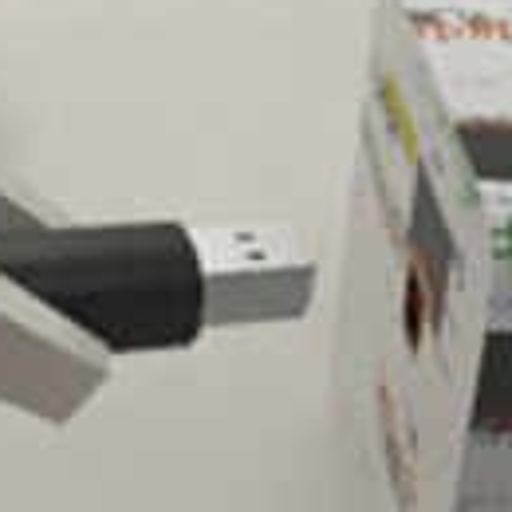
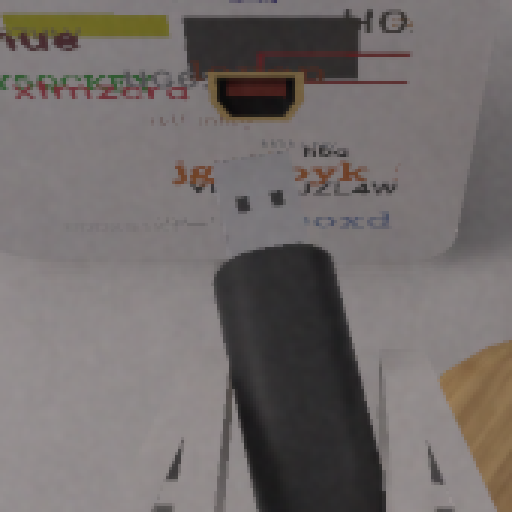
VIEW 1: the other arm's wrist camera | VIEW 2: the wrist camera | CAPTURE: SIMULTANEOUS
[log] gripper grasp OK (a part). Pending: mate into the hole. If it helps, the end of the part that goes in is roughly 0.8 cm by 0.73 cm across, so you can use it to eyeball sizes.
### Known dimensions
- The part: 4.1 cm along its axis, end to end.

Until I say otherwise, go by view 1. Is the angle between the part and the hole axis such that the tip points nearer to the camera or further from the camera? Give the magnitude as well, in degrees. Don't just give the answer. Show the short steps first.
If it were straight, the part would be seen about 81° from end-on
It's seen about 70° from end-on
Its rear end leans 81 - 70 = 11° nearer to the camera, so its tip points further from the camera
=> 11° further
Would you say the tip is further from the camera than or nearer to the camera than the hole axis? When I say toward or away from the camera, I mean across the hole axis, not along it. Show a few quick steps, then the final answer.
View 1: tip at (299, 273), hole at (413, 309)
View 2: tip at (251, 173), hole at (256, 97)
Let g be the gap along the axis, d the offset away from view 1's camera, and s the offset downward in view 1
s ≈ -3.6 mm
In view 1 it looks 11.5 mm out along the axis: 0.98 g + 0.22 d = 11.5
In view 2 it looks -0.3 mm across the axis (right is positive): -0.81 d + 0.59 s = -0.3
Solving: g = 12.2 mm, d = -2.3 mm
=> Nearer
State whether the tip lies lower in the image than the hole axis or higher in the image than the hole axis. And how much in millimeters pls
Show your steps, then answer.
Tip at (299, 273), hole at (413, 309)
Gap along the axis ≈ 12.2 mm
Pushed straight in, it lands at (418, 274)
Its miss has a component of 34.9 px toward the top of the picture
Scale that way ≈ 9.8 px/mm
Offset = 34.9 / 9.8 = 3.6 mm
=> 3.6 mm higher
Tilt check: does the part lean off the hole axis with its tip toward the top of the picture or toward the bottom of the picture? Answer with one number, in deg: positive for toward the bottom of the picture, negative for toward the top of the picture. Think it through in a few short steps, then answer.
Tip at (299, 273)
20 mm back along its center line: (108, 289)
If it were straight, that would be at (101, 271)
The difference has a component of 18.6 px toward the bottom of the picture
At about 10.12 px/mm, that's 18.6 / 10.12 = 1.8 mm
Its rear end leans asin(1.8 / 20) = 5° that way, so its tip points toward the top of the picture
=> -5
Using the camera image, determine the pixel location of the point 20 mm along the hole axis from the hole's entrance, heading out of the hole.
(220, 307)
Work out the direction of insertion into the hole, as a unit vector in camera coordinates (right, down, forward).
[0.99, 0.01, 0.11]
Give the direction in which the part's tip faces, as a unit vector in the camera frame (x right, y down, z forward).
[0.95, -0.08, 0.29]
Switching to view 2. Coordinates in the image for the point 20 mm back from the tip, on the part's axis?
(287, 342)
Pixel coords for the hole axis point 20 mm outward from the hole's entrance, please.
(251, 258)
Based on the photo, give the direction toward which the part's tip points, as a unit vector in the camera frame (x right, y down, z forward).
[-0.19, -0.88, 0.44]
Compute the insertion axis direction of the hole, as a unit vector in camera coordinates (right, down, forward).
[0.02, -0.91, 0.42]
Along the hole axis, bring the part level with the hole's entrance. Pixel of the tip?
(253, 75)
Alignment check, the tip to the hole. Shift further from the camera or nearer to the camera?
Further
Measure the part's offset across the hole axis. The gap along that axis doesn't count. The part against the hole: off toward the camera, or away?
toward the camera
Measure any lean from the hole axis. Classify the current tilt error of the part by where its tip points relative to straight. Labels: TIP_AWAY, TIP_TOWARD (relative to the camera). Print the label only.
TIP_AWAY
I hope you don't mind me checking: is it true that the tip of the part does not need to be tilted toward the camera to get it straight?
No
